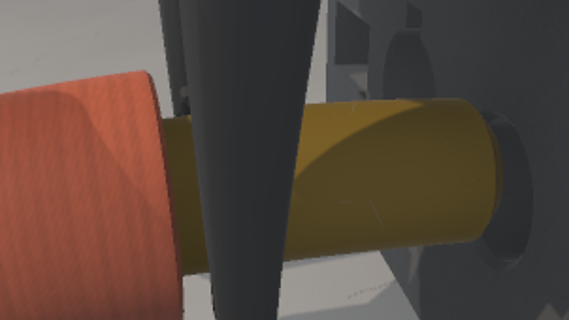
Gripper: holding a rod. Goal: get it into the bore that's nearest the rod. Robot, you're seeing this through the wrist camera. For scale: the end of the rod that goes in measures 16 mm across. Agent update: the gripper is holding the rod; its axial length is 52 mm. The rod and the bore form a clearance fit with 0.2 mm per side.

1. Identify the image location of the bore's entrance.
(493, 191)
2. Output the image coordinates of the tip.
(476, 169)
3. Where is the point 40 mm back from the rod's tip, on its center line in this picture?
(100, 208)
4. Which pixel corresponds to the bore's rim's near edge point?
(527, 190)
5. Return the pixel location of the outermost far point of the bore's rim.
(463, 191)
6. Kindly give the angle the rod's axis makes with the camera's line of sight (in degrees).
62.7°
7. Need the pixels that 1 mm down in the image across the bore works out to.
8.7
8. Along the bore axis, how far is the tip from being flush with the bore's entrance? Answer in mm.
2.5 mm
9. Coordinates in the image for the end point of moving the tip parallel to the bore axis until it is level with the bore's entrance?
(497, 168)
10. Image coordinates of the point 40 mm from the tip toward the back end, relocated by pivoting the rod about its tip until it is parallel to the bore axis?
(100, 208)
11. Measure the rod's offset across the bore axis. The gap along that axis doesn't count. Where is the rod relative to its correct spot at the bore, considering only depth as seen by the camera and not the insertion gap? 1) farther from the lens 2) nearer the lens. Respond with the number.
2
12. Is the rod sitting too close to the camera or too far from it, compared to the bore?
Too close
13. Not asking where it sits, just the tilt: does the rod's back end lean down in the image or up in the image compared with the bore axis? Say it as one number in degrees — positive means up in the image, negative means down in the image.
-0.1
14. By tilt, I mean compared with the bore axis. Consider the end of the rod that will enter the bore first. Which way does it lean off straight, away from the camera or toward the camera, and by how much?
Away from the camera, 2.4°
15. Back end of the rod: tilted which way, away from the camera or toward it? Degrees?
Toward the camera, 2.4°
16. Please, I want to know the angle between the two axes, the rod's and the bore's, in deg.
2.4°
